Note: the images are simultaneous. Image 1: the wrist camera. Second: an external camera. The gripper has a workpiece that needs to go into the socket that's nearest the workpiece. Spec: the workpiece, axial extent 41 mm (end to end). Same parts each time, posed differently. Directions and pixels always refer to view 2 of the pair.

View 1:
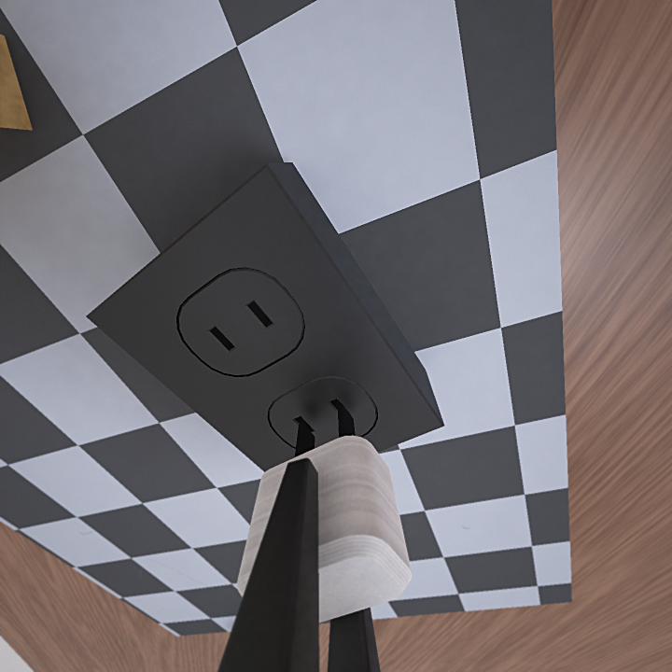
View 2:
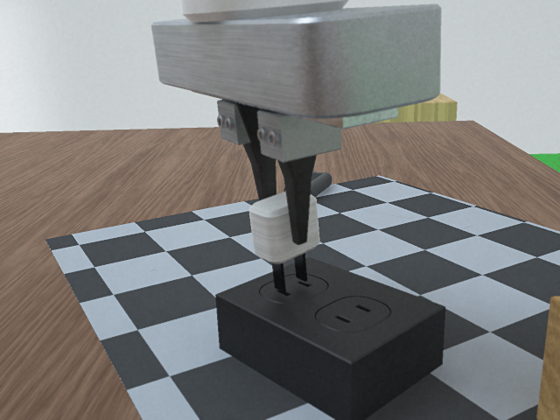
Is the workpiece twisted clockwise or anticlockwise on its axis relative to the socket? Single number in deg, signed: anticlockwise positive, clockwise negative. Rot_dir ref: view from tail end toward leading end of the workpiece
-3
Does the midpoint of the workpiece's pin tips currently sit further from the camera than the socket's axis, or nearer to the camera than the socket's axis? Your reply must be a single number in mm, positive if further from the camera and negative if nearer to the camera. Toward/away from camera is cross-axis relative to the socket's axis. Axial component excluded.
-1.1
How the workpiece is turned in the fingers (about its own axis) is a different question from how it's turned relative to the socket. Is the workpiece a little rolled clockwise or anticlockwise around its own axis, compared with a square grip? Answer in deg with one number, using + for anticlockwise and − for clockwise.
9
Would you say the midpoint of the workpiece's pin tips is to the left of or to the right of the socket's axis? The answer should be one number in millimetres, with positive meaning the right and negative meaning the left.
-1.2
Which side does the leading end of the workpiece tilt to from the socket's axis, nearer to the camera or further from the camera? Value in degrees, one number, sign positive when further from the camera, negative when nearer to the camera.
4
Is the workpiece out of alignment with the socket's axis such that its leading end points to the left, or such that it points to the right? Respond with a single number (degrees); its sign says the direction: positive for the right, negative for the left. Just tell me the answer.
4
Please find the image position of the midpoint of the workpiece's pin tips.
(291, 284)
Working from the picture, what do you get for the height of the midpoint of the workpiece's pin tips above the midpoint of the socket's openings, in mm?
2.0

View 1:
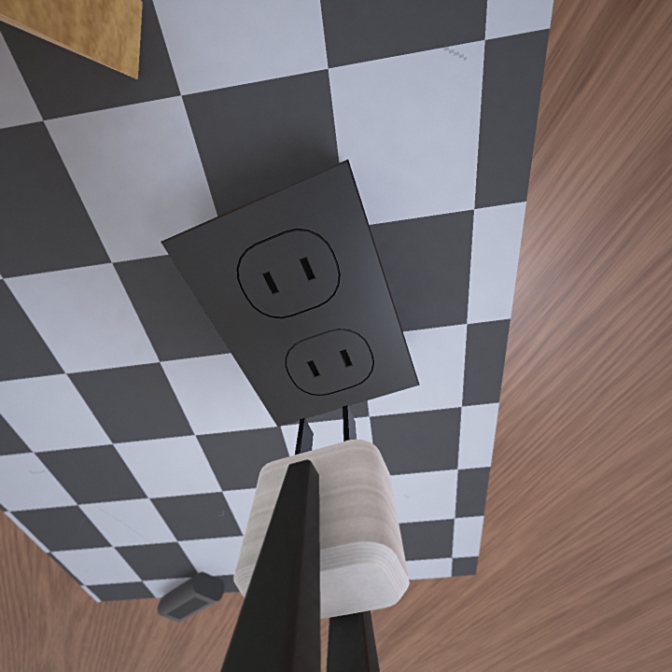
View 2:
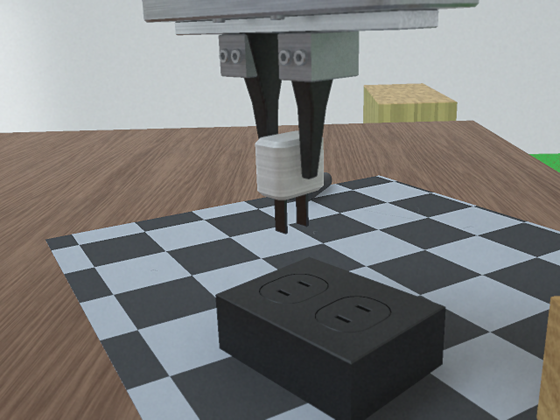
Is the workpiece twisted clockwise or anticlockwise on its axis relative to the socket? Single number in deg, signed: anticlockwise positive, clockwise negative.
0
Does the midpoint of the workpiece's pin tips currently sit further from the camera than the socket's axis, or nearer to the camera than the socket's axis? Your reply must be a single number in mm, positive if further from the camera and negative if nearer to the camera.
0.0
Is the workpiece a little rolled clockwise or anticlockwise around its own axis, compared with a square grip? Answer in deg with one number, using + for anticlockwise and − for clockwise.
0
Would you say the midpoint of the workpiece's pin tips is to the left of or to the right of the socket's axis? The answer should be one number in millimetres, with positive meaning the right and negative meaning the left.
0.0
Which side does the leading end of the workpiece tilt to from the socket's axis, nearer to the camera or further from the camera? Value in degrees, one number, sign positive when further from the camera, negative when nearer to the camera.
0
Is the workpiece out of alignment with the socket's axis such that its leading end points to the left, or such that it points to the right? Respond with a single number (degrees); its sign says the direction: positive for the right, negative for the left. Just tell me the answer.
0
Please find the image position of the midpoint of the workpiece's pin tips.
(292, 228)
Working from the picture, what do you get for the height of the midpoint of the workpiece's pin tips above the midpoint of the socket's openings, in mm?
28.2

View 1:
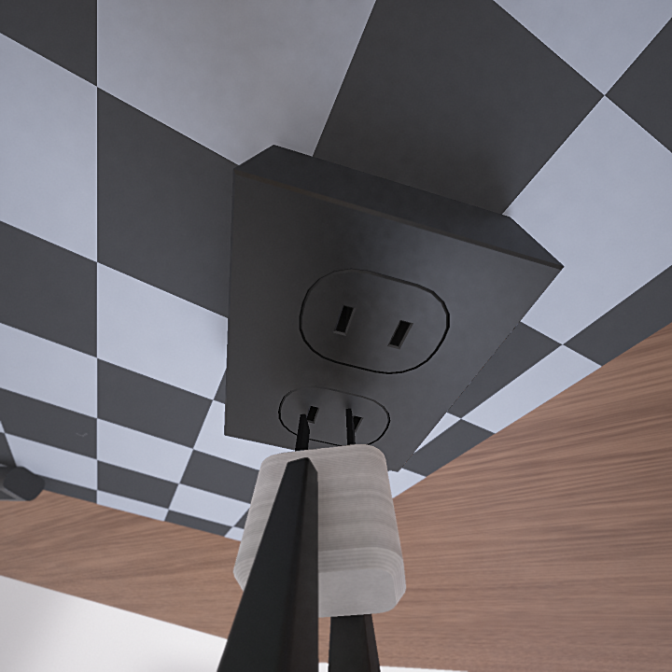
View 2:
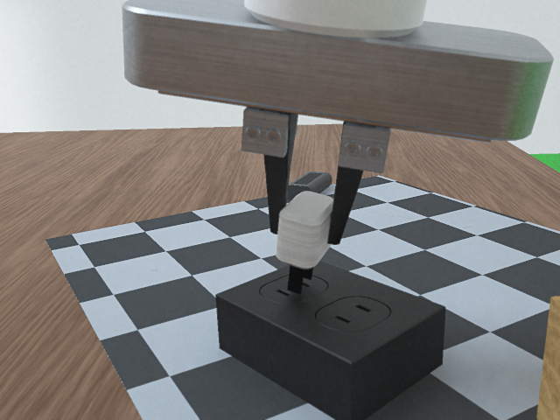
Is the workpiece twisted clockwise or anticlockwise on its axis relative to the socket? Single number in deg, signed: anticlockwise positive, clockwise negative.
24
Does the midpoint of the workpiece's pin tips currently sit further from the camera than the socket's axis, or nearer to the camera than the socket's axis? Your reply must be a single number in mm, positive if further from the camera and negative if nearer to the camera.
0.2
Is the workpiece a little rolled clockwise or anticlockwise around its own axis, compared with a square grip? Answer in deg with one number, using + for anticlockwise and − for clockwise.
-12
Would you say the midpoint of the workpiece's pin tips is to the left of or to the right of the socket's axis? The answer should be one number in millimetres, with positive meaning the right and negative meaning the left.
2.6
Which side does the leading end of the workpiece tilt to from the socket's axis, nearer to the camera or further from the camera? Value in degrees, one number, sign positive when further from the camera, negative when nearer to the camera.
10
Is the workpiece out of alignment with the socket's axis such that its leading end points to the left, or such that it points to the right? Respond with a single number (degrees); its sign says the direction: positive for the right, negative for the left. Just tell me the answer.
-7
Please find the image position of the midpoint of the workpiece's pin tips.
(299, 284)
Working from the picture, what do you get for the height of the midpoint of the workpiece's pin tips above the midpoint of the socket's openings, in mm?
1.4

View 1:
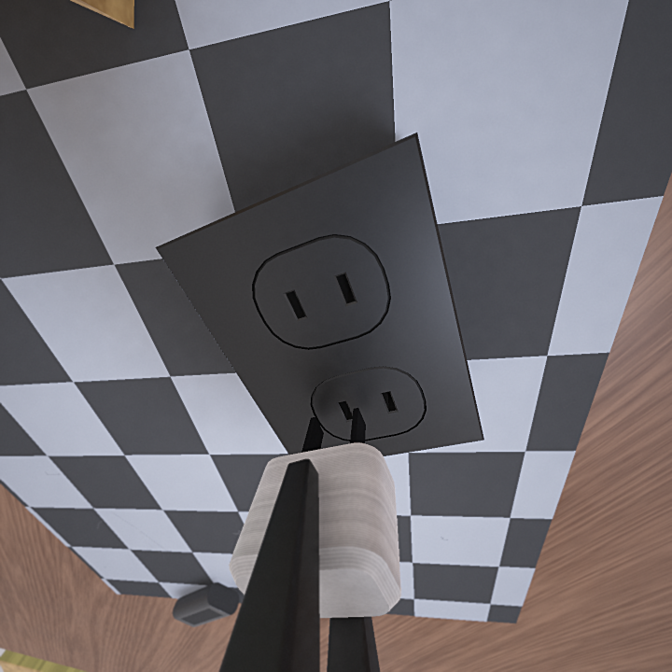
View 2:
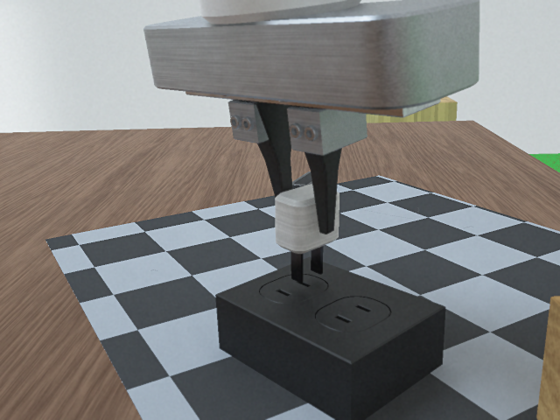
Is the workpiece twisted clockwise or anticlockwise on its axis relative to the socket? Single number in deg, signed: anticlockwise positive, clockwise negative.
0
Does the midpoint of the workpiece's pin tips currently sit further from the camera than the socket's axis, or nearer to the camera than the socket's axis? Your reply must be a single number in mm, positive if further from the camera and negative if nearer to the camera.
6.0
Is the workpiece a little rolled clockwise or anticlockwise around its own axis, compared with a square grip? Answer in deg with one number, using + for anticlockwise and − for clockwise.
0
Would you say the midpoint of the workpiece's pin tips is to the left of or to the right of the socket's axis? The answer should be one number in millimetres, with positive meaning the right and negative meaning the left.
6.1
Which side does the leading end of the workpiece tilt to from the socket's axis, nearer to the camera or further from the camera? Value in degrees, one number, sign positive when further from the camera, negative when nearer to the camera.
2
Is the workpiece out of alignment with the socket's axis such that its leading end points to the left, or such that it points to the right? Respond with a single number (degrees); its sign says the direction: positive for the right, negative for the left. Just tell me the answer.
-1
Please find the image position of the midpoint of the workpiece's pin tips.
(307, 276)
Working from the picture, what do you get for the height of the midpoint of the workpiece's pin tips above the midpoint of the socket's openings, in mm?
2.7

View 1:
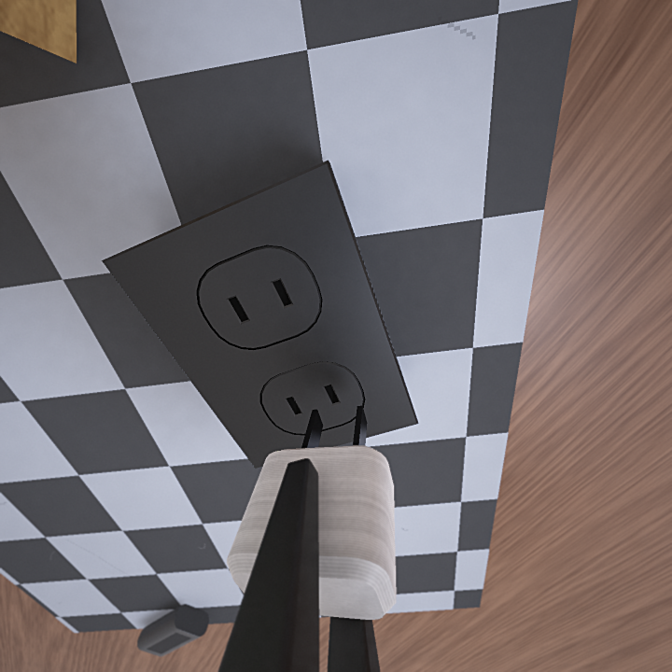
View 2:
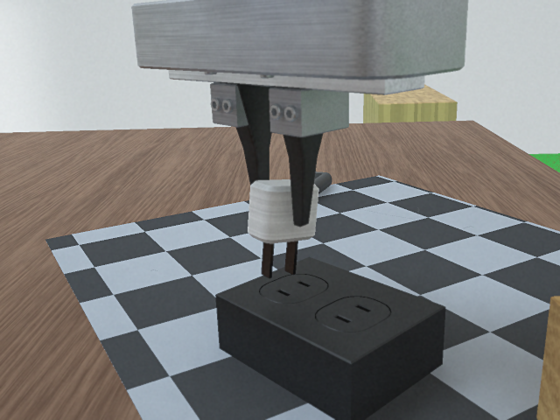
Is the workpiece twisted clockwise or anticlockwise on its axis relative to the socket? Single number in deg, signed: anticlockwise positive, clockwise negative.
-7
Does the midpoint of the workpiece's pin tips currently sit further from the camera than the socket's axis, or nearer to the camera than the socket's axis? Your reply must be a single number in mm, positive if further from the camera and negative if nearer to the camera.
-5.5
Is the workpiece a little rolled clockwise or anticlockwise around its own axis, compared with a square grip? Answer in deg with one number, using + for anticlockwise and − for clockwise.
-7
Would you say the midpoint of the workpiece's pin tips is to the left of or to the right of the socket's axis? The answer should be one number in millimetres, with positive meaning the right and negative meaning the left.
-6.8
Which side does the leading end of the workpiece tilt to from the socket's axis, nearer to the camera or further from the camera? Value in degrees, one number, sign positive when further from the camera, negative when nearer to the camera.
-6
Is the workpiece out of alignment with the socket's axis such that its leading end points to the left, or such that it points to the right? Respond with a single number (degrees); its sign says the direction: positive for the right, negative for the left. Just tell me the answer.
-6
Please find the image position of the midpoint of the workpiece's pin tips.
(278, 274)
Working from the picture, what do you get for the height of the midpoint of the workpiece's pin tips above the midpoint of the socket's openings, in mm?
9.1
